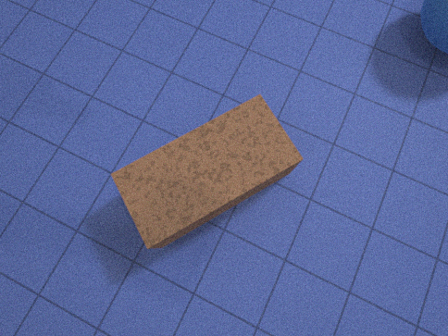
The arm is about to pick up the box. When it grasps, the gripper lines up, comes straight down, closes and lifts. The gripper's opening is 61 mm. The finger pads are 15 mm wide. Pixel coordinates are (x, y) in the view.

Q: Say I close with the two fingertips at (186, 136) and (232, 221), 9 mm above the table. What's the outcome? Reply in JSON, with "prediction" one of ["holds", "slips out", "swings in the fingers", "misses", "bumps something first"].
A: {"prediction": "holds"}
